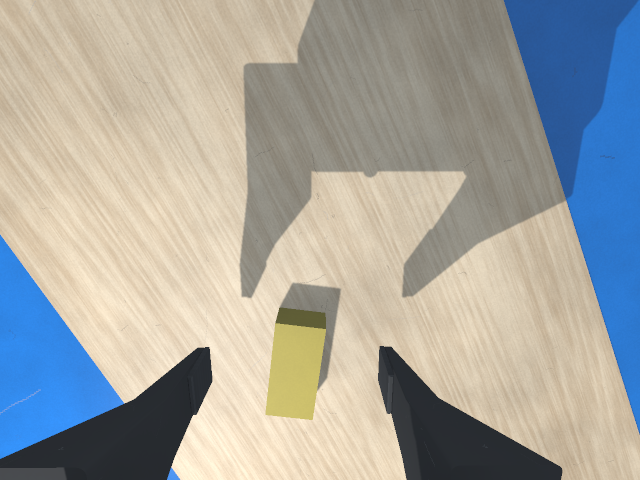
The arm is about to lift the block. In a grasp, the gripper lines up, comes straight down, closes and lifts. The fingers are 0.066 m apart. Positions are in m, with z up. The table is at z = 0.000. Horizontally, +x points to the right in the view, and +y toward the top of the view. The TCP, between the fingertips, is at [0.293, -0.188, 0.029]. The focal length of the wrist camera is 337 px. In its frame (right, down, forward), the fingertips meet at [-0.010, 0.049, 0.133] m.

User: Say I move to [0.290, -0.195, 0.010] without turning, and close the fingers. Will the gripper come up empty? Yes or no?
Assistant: No

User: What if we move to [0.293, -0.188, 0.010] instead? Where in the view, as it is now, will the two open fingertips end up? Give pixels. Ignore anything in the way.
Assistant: [224, 338] and [371, 338]

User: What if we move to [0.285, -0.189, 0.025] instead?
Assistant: [194, 359] and [356, 358]
